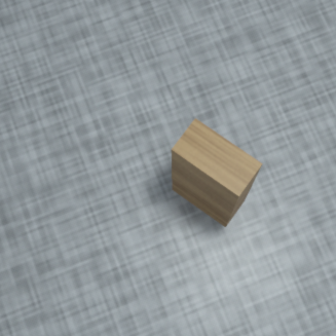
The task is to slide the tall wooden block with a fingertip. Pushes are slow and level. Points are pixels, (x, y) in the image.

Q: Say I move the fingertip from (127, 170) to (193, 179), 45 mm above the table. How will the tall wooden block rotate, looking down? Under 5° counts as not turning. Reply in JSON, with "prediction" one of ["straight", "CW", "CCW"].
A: {"prediction": "straight"}

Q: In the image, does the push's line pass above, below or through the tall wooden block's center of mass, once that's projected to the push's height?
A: Through it

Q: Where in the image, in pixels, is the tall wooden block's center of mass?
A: (212, 178)
